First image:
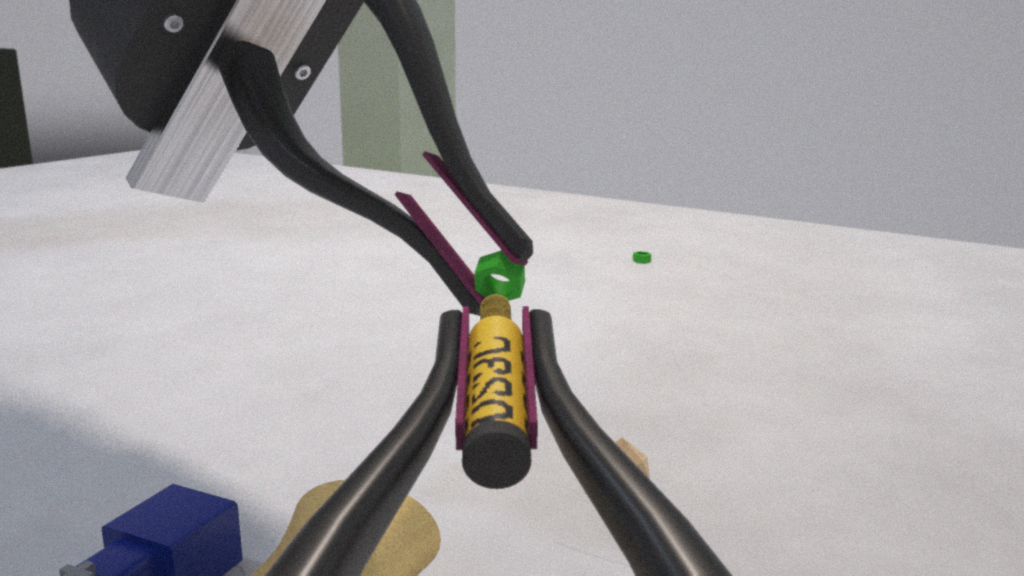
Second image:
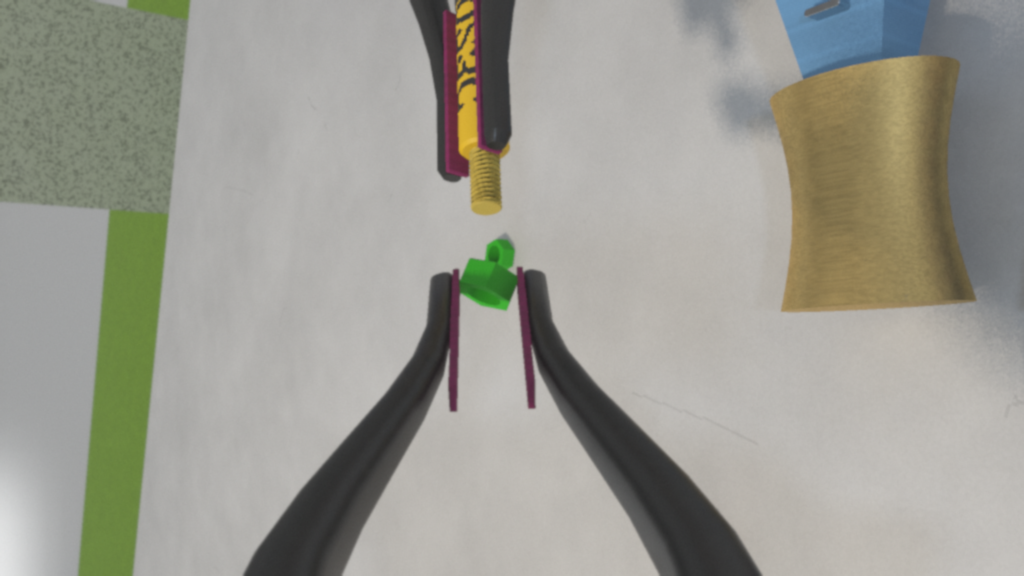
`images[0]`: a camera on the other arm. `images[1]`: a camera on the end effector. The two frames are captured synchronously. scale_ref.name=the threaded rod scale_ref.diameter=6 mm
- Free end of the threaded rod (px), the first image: [495, 307]
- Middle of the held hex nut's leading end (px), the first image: [497, 286]
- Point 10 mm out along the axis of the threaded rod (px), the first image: [495, 284]
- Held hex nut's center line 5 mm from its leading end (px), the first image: [502, 269]
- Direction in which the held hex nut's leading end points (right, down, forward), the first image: [-0.21, 0.69, -0.69]
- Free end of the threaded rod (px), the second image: [486, 209]
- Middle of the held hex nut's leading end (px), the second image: [493, 272]
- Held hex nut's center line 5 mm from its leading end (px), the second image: [483, 296]
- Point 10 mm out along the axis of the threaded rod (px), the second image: [488, 258]
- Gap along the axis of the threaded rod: 12.2 mm
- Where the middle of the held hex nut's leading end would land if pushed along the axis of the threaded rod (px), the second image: [491, 211]
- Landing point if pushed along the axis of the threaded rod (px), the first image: [497, 313]

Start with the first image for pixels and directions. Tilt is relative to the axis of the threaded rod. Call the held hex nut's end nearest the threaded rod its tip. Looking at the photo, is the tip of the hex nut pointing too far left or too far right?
It's pointing too far left.

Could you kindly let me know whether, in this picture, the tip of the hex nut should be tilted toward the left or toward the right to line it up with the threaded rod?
The tip should be tilted toward the right.

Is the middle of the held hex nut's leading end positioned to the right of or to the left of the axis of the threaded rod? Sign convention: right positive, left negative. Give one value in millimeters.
0.4

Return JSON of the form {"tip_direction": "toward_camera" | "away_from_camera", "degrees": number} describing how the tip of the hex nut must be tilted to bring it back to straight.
{"tip_direction": "toward_camera", "degrees": 19}

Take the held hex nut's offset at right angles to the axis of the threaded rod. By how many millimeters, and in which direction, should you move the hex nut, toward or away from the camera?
1.3 mm toward the camera

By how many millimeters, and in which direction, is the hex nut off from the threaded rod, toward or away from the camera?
1.3 mm away from the camera

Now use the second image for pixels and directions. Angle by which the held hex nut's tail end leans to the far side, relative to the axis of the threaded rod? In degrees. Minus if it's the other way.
0
